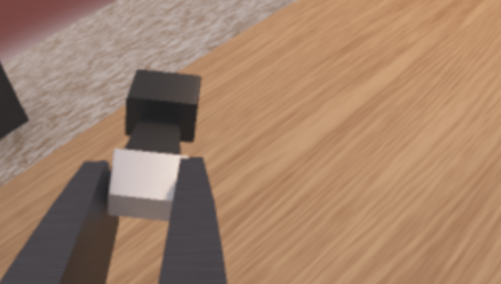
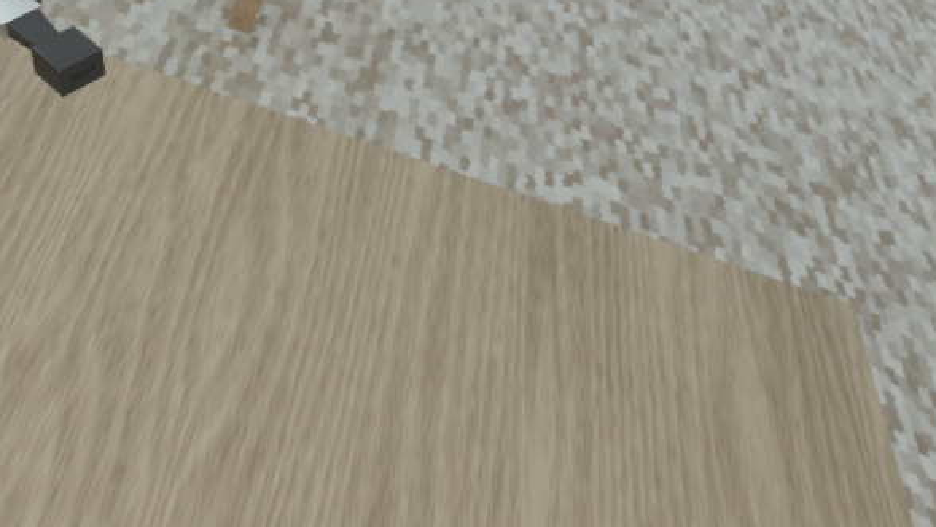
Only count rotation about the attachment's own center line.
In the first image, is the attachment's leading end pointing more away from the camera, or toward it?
Away

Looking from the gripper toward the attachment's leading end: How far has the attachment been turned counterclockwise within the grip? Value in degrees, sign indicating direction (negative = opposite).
-10
